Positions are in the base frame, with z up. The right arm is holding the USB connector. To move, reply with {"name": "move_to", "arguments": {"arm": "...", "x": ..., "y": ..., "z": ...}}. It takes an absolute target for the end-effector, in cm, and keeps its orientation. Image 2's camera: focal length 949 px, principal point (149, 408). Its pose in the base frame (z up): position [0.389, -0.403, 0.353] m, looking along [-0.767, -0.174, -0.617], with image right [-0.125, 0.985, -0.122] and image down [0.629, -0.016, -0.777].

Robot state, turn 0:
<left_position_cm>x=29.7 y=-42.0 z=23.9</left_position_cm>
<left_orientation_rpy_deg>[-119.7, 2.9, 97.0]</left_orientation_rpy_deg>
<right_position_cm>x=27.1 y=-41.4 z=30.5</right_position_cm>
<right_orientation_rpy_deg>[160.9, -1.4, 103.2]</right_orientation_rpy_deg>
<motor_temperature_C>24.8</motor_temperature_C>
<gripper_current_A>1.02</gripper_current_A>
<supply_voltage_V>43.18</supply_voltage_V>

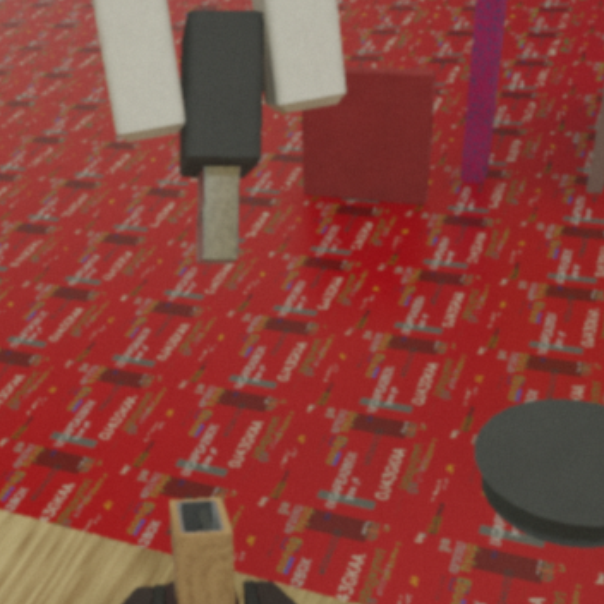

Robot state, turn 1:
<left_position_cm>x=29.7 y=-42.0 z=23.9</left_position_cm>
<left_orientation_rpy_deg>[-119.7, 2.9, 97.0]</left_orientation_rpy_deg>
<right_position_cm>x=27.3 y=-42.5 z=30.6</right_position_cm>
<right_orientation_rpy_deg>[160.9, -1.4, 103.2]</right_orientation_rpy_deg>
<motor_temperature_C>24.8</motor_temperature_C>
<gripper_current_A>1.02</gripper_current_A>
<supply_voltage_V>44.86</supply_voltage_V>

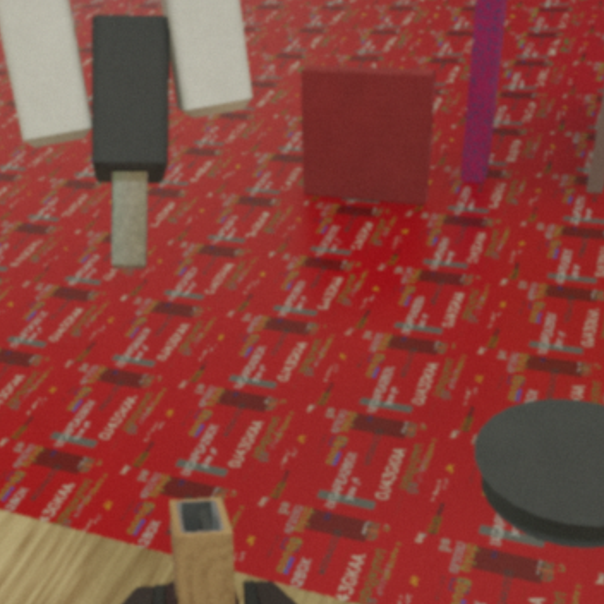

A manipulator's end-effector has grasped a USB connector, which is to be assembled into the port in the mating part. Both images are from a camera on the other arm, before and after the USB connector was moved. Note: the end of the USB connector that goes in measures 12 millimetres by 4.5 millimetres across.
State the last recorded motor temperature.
24.8 C
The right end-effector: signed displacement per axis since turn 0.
x=0.2 y=-1.1 z=0.1
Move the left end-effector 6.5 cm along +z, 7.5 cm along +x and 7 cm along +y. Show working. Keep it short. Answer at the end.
Now at x=29.7 y=-42.0 z=23.9
Move by x=7.5 y=7.0 z=6.5
x: 29.7 + 7.5 = 37.2
y: -42.0 + 7.0 = -35.0
z: 23.9 + 6.5 = 30.4
Final answer: {"name": "move_to", "arguments": {"arm": "left", "x": 37.2, "y": -35.0, "z": 30.4}}
